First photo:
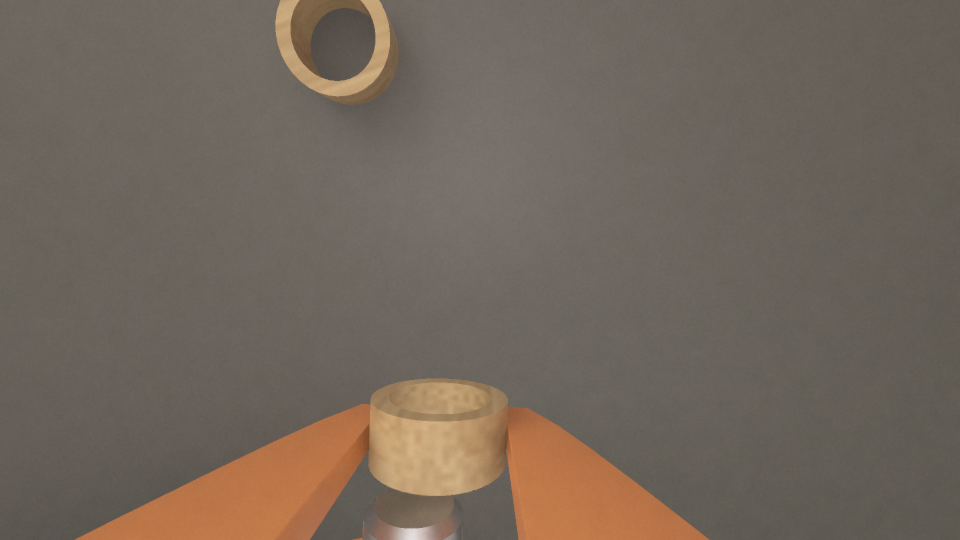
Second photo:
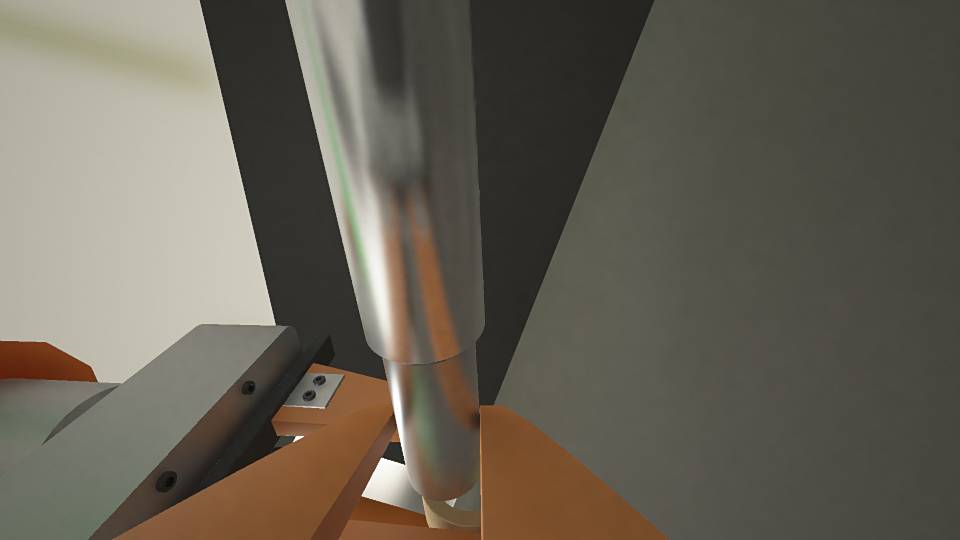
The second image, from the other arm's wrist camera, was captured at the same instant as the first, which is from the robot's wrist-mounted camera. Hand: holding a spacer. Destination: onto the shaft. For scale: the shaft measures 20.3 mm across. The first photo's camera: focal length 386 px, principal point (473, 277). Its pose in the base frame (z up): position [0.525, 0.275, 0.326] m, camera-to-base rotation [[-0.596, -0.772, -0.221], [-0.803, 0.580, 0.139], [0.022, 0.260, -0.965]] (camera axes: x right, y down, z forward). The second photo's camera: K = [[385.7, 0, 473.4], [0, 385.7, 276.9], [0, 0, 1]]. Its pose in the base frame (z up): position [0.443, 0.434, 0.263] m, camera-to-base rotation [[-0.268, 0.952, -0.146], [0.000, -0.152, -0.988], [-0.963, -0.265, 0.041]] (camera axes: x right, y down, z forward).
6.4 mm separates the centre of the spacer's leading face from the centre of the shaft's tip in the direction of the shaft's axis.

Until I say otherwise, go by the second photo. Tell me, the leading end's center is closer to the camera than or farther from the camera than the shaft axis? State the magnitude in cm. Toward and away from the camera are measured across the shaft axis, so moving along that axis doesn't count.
farther, 0.2 cm

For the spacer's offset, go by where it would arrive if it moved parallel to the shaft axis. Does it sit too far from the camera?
Yes.

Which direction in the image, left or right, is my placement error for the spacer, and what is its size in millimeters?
Right, 7 mm

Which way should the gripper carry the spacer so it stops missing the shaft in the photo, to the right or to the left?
It should carry it to the left.

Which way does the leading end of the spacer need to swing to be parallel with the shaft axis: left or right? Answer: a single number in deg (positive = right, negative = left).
0
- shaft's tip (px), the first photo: (414, 502)
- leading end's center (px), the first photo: (438, 458)
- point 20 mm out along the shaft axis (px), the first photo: (419, 405)
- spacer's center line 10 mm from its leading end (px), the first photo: (439, 413)
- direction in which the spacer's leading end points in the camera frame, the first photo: [-0.04, 1.00, 0.00]
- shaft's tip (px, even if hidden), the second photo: (445, 468)
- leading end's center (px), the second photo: (471, 471)
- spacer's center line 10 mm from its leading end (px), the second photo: (473, 492)
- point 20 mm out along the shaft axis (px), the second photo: (451, 510)
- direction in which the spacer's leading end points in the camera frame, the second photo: [-0.05, -0.87, -0.48]
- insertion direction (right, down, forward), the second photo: [-0.05, -0.87, -0.49]
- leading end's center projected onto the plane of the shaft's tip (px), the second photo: (470, 457)
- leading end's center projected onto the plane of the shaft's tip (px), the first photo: (436, 487)
